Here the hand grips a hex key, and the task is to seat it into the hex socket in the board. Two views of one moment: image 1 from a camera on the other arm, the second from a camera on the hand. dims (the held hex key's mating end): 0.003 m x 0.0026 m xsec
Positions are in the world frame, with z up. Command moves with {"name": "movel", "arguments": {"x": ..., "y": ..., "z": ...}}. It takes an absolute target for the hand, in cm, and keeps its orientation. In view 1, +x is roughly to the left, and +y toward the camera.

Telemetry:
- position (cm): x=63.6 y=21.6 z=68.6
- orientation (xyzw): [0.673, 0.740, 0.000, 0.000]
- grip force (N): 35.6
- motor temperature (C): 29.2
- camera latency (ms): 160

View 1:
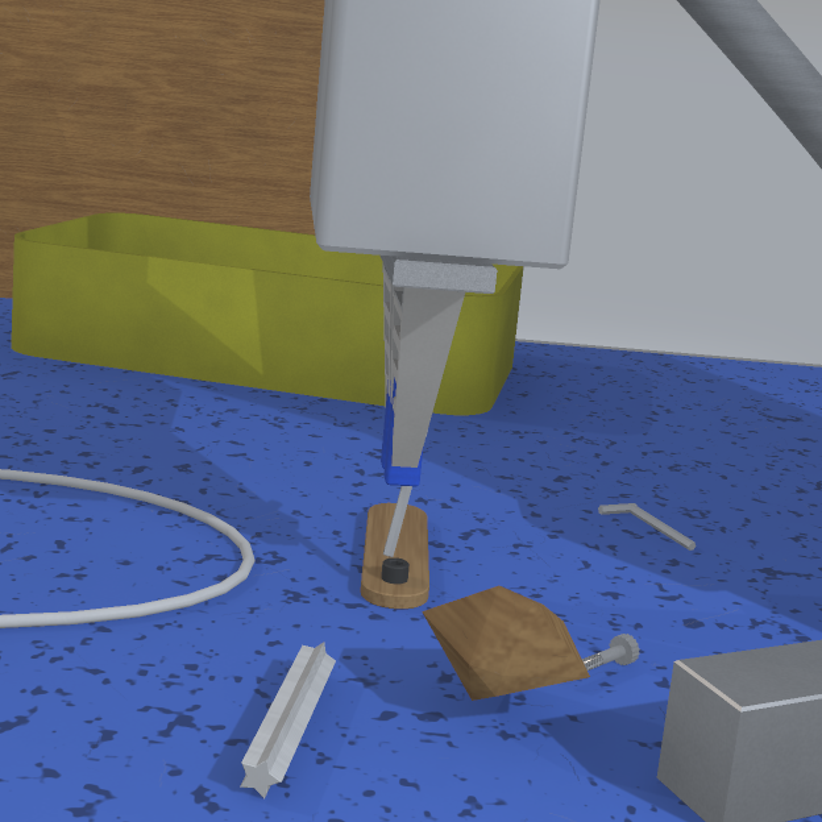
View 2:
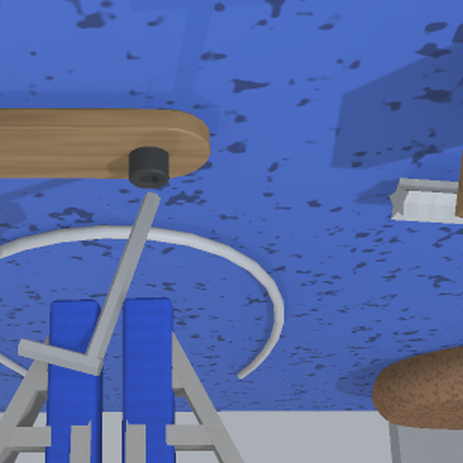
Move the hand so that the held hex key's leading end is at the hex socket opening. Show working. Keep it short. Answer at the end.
Now at x=63.6 y=21.6 z=68.6
Move by x=-0.2 y=-0.1 z=-0.2
x: 63.6 - 0.2 = 63.4
y: 21.6 - 0.1 = 21.5
z: 68.6 - 0.2 = 68.4
Answer: {"name": "movel", "arguments": {"x": 63.4, "y": 21.5, "z": 68.4}}
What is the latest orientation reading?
[0.673, 0.740, 0.000, 0.000]
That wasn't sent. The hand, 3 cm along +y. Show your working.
Now at x=63.6 y=21.6 z=68.6
Move by x=0.0 y=3.0 z=0.0
x: 63.6 + 0.0 = 63.6
y: 21.6 + 3.0 = 24.6
z: 68.6 + 0.0 = 68.6
Answer: {"name": "movel", "arguments": {"x": 63.6, "y": 24.6, "z": 68.6}}
